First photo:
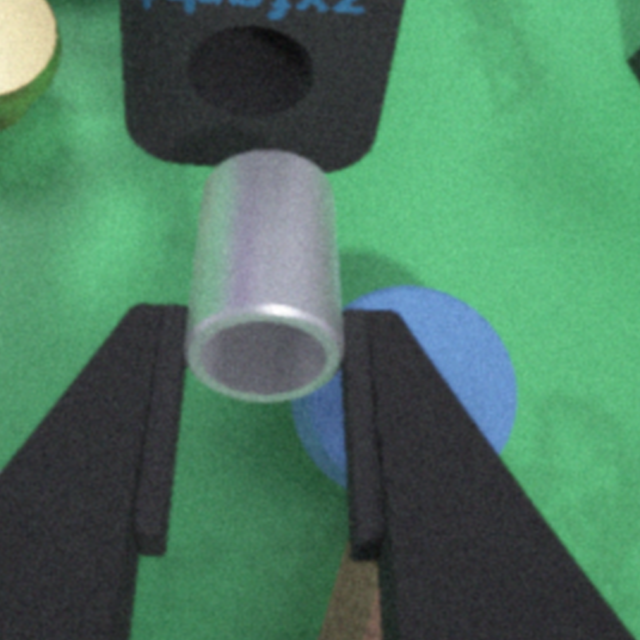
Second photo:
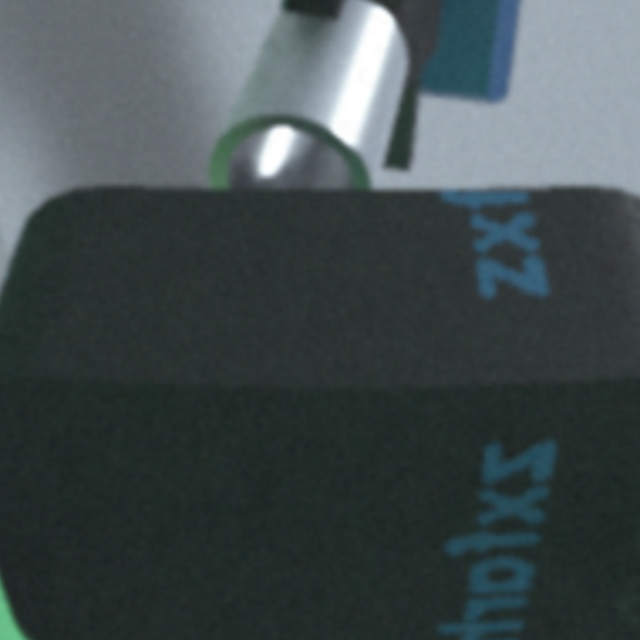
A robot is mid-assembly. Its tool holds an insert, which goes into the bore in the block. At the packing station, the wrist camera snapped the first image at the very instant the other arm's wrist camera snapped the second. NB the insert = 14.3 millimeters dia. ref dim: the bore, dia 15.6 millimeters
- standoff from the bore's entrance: 18 mm
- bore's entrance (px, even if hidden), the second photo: x=307, y=357
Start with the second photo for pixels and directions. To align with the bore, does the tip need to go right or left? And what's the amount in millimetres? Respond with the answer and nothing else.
2 mm right
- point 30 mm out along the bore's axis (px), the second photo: x=315, y=132
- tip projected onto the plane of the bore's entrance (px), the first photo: x=271, y=86
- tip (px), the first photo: x=267, y=201
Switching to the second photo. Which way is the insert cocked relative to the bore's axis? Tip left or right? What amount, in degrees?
10° left
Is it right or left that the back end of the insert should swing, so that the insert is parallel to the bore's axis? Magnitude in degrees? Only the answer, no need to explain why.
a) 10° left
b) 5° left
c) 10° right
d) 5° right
a
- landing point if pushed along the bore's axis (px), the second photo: x=280, y=332
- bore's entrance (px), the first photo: x=250, y=73
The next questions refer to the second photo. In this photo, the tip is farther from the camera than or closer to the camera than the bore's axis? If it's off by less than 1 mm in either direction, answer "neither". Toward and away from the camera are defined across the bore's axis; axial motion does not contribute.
closer
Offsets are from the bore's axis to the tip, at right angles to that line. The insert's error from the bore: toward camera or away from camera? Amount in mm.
Toward camera, 3 mm.
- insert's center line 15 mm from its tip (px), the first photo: x=265, y=302
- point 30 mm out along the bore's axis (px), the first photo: x=239, y=277
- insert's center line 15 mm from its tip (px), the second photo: x=323, y=91
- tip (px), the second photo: x=289, y=183
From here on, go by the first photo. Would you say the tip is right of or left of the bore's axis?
right
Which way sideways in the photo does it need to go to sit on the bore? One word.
left
